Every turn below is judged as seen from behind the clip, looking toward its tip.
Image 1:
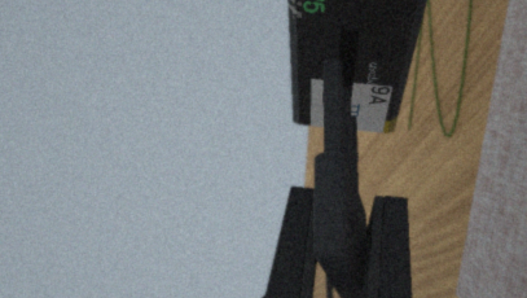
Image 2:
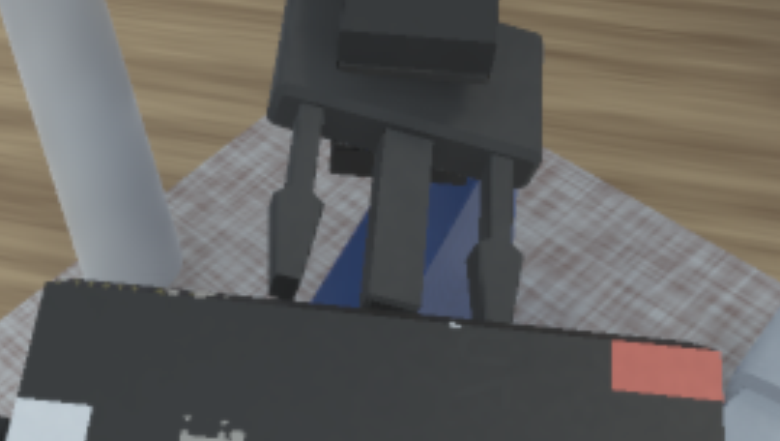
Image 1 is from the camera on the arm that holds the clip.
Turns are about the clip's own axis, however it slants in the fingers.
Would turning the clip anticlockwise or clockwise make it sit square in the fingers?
clockwise
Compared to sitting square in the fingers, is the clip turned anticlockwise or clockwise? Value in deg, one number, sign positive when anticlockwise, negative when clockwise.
13
